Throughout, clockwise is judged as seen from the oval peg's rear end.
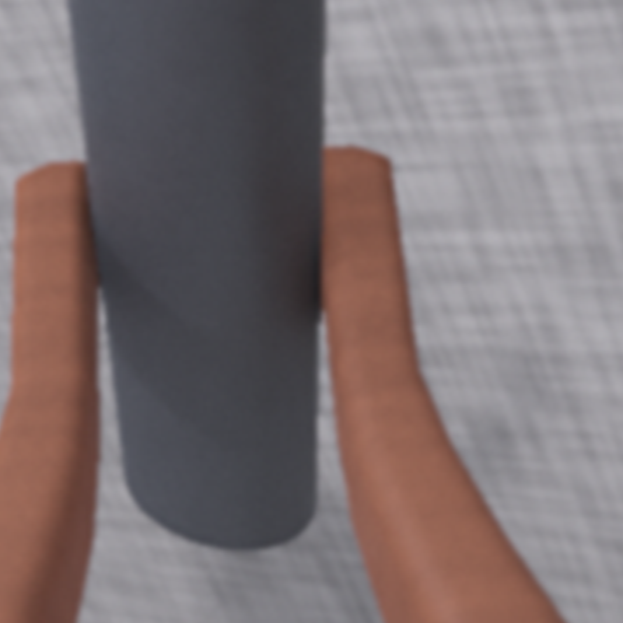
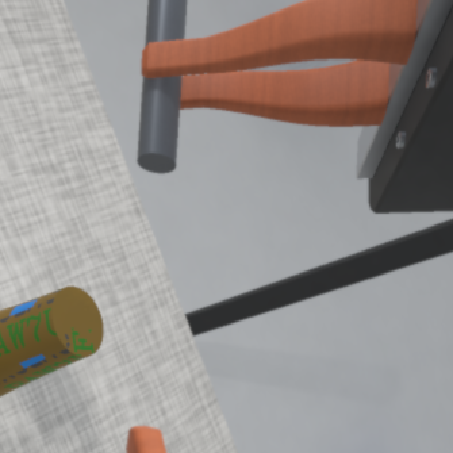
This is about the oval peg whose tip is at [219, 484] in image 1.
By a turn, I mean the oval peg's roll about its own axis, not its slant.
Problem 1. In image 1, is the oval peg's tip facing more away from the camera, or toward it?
Away
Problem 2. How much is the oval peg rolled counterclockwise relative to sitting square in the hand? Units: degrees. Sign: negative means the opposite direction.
-26
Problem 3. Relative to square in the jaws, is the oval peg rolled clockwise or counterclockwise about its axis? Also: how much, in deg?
26° clockwise
